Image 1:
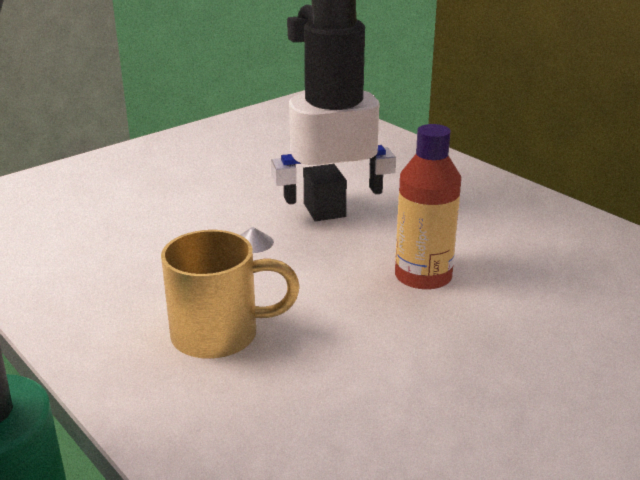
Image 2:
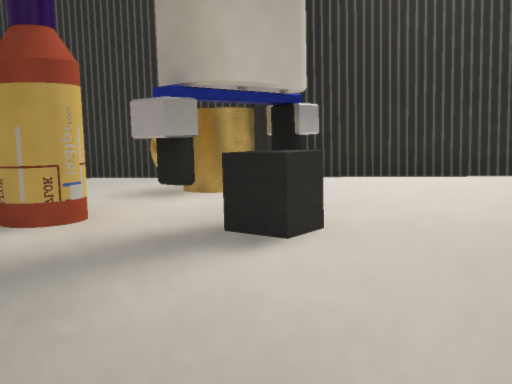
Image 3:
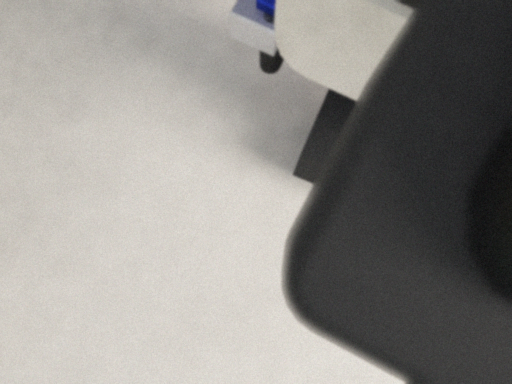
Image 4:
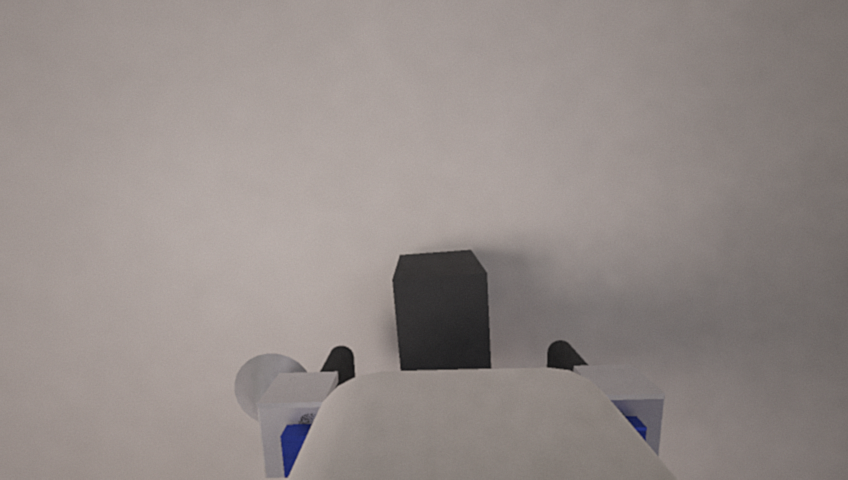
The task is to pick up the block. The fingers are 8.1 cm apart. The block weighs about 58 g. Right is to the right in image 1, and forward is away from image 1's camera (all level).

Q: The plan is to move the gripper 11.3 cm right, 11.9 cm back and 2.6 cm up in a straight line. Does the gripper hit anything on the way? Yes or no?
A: Yes
